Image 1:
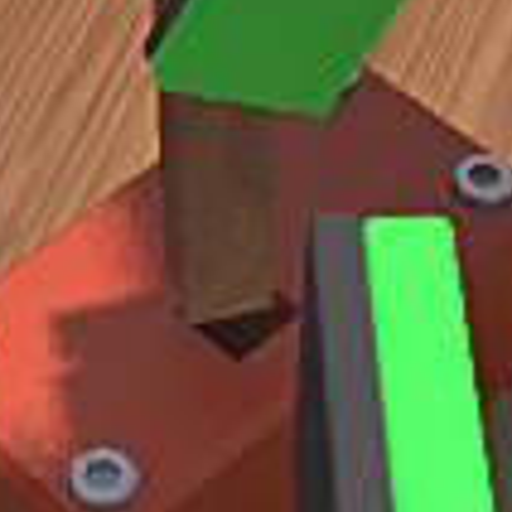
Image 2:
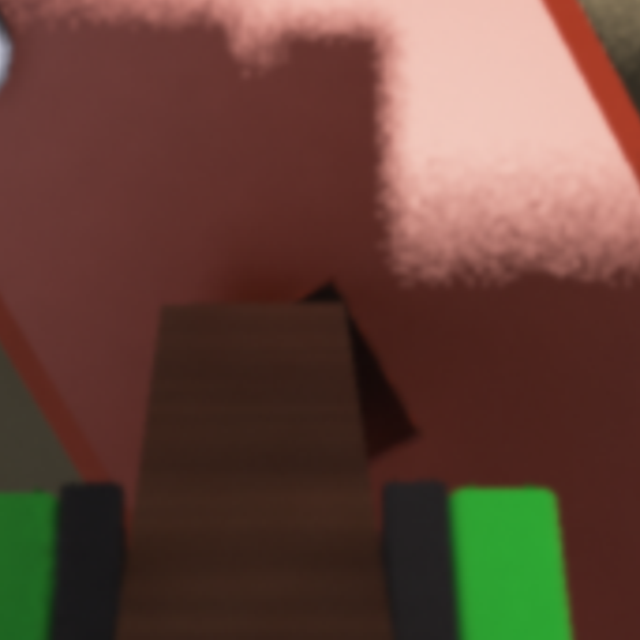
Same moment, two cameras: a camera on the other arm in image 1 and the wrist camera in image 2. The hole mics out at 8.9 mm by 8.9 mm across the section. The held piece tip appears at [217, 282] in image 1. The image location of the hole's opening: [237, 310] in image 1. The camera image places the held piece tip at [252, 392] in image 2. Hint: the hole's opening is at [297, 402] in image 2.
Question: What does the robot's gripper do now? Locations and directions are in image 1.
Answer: Twist the held piece 29° counterclockwise, as seen from its rear end. Move the held piece 2 mm right and 3 mm to the far side. Then slide it straight in.

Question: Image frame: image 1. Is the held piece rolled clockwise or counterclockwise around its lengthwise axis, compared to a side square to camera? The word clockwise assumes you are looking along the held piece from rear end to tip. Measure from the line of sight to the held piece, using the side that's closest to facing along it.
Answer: counterclockwise
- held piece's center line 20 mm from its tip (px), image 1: [215, 142]
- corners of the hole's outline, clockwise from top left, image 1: [174, 309], [238, 261], [301, 310], [237, 361]
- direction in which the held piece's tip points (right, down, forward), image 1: [0.06, 0.64, 0.77]
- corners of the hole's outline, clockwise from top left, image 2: [175, 369], [332, 282], [418, 435], [263, 519]
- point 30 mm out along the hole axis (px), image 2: [310, 599]
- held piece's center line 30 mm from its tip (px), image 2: [253, 603]
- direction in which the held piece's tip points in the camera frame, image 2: [0.02, -0.30, 0.95]
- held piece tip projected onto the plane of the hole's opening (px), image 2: [252, 351]
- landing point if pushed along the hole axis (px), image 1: [218, 332]

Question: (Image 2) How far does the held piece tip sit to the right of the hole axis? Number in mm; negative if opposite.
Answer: -2
